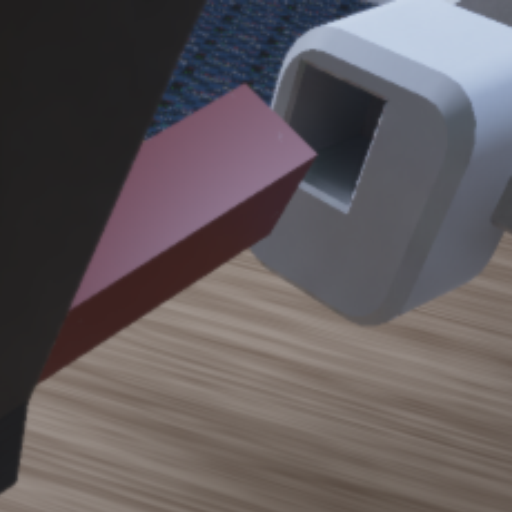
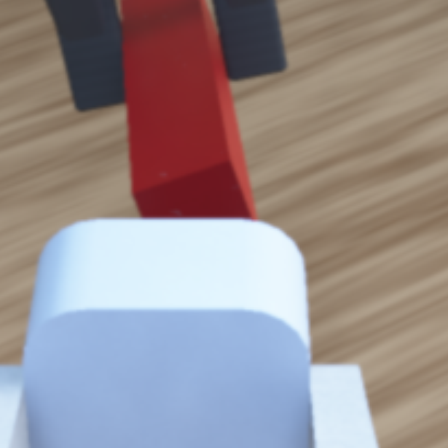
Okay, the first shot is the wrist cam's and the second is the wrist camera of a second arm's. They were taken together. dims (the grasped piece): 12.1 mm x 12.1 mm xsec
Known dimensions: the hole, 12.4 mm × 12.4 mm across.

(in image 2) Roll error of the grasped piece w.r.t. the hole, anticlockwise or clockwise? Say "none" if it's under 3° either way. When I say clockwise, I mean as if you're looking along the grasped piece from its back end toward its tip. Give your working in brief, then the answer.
Across its tip, its midline runs from [149, 238] to [247, 204]
Matched to the hole, that would run from [146, 223] to [249, 219]
So it's rolled about 19° clockwise
Answer: clockwise

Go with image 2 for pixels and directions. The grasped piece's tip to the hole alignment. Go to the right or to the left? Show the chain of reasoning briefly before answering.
Tip at [198, 221], hole at [205, 290]
Gap along the axis ≈ 12.8 mm
Pushed straight in, it lands at [196, 283]
Its miss has a component of 9.2 px to the left
Scale that way ≈ 9.06 px/mm
Offset = 9.2 / 9.06 = 1.0 mm
Answer: right

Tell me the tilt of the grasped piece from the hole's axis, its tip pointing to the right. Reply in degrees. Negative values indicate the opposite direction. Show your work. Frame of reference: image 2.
Tip at [198, 221]
50 mm back along its center line: [177, 69]
If it were straight, that would be at [203, 31]
The difference has a component of 25.4 px to the left
At about 7.09 px/mm, that's 25.4 / 7.09 = 3.6 mm
Its back end leans asin(3.6 / 50) = 4° that way, so its tip points to the right
Answer: 4

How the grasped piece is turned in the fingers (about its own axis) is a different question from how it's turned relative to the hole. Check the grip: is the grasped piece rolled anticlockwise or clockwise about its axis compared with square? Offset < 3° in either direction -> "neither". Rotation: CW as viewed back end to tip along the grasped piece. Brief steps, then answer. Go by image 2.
Across its tip, its midline runs from [149, 238] to [247, 204]
Square in the fingers, that would run from [147, 231] to [249, 211]
So it's rolled about 8° clockwise
Answer: clockwise

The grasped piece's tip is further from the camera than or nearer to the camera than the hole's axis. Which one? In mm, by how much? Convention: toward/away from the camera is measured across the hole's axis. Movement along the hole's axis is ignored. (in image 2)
nearer, 0.9 mm

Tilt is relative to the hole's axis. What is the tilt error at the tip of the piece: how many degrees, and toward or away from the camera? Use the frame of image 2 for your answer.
7° toward the camera

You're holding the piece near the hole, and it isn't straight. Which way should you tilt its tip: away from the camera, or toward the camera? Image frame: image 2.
away
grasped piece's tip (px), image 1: [258, 161]
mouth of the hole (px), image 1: [324, 137]
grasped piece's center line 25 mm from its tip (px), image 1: [103, 257]
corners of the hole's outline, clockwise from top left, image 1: [302, 64], [382, 102], [345, 207], [273, 167]
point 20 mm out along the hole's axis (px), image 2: [207, 196]
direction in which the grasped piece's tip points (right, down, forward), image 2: [0.07, 0.46, -0.89]
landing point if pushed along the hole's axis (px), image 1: [332, 132]

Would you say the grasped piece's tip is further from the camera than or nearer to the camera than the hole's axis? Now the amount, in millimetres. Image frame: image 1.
nearer, 1.3 mm
